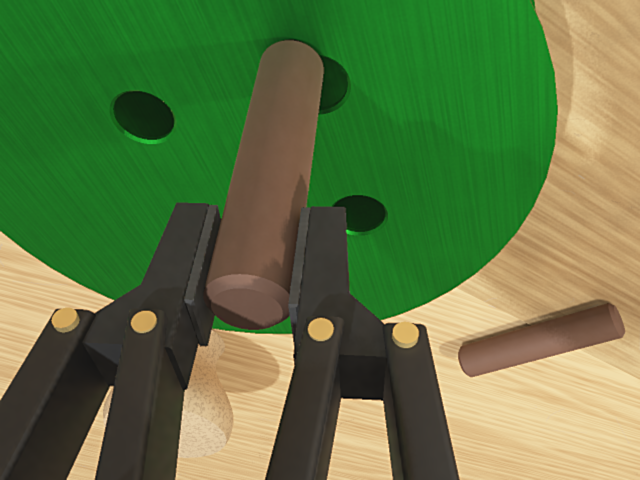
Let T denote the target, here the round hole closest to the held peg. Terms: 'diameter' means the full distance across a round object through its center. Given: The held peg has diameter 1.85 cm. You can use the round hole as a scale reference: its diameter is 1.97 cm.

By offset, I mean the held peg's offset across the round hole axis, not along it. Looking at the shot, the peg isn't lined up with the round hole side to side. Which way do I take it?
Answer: Right

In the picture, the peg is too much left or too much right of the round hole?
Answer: Too much left

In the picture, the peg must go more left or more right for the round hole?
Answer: More right

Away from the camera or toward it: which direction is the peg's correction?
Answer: Away from the camera.

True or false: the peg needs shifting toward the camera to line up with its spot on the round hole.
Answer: False

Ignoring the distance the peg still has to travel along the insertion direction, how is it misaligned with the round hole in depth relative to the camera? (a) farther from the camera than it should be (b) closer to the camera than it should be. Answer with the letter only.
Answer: b
